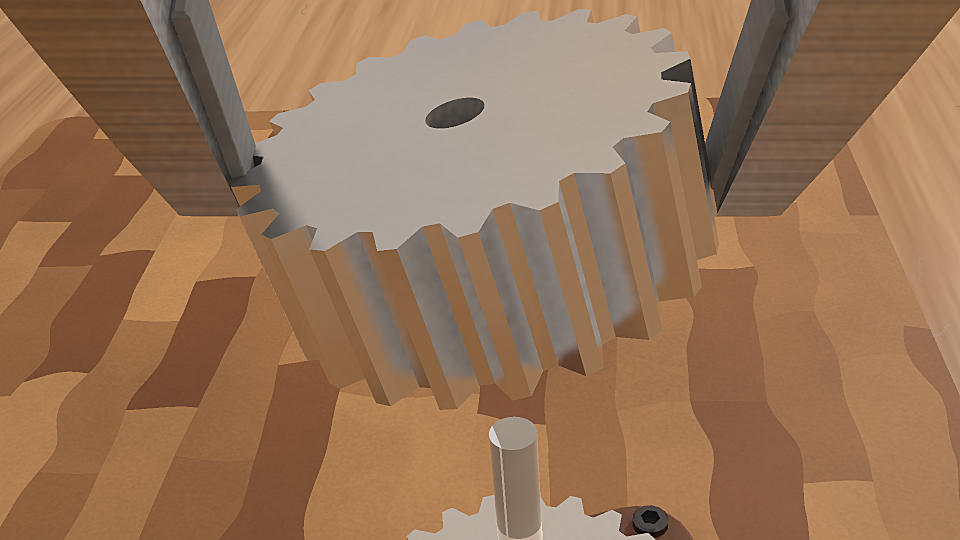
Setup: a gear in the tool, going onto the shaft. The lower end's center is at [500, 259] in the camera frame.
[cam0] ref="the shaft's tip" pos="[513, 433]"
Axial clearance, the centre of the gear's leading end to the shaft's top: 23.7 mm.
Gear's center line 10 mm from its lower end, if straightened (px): [494, 172]
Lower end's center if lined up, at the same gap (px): [501, 259]
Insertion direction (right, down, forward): [0.07, 0.82, 0.56]
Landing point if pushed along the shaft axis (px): [512, 432]

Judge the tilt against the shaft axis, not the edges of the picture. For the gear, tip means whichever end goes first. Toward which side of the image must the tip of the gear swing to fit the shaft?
Left

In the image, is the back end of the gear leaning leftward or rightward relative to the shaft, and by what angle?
Leftward, 11.4°
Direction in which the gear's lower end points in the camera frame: [0.26, 0.80, 0.54]
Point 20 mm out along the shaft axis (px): [503, 289]
